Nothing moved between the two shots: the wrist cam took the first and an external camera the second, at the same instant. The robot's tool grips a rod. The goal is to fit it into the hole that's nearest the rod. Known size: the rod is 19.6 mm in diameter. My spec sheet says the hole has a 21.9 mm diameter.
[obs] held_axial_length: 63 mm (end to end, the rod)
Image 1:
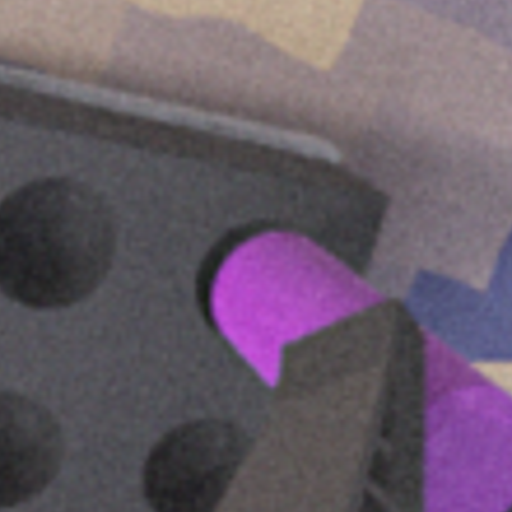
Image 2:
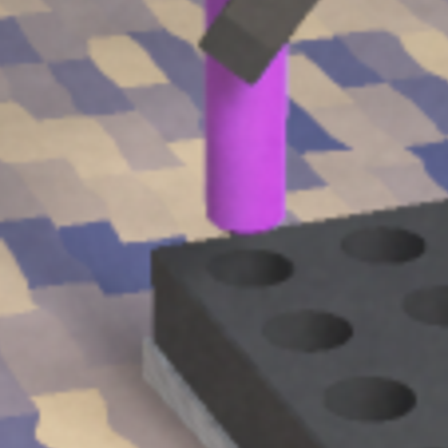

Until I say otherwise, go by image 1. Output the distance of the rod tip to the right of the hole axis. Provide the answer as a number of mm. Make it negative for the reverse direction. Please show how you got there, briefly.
Tip at [270, 289], hole at [256, 281]
Gap along the axis ≈ 15.7 mm
Pushed straight in, it lands at [235, 256]
Its miss has a component of 19.8 px left
Scale that way ≈ 5.68 px/mm
Offset = 19.8 / 5.68 = 3.5 mm
Answer: -3.5
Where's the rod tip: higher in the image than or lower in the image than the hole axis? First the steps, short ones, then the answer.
Tip at [270, 289], hole at [256, 281]
Gap along the axis ≈ 15.7 mm
Pushed straight in, it lands at [235, 256]
Its miss has a component of 29.0 px toward the top of the picture
Scale that way ≈ 5.57 px/mm
Offset = 29.0 / 5.57 = 5.2 mm
Answer: Higher
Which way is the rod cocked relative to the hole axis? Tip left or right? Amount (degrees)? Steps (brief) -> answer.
Tip at [270, 289]
50 mm back along its center line: [418, 424]
If it were straight, that would be at [423, 429]
The difference has a component of 5.0 px left
At about 7.52 px/mm, that's 5.0 / 7.52 = 0.7 mm
Its rear end leans asin(0.7 / 50) = 1° that way, so its tip points right
Answer: 1° right
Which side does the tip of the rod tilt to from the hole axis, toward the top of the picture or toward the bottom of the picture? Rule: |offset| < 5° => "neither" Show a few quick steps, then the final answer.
Tip at [270, 289]
50 mm back along its center line: [418, 424]
If it were straight, that would be at [423, 429]
The difference has a component of 6.7 px toward the top of the picture
At about 7.16 px/mm, that's 6.7 / 7.16 = 0.9 mm
Its rear end leans asin(0.9 / 50) = 1° that way, so its tip points toward the bottom of the picture
Answer: neither
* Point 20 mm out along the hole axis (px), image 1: [303, 325]
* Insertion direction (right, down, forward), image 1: [-0.48, -0.28, 0.83]
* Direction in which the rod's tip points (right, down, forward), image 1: [-0.47, -0.27, 0.84]
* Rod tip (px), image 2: [245, 220]
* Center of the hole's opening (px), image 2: [250, 268]
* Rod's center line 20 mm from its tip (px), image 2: [245, 145]
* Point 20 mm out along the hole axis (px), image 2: [251, 194]
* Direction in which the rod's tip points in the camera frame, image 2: [0.01, 0.83, 0.56]
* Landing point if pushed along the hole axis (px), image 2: [244, 279]
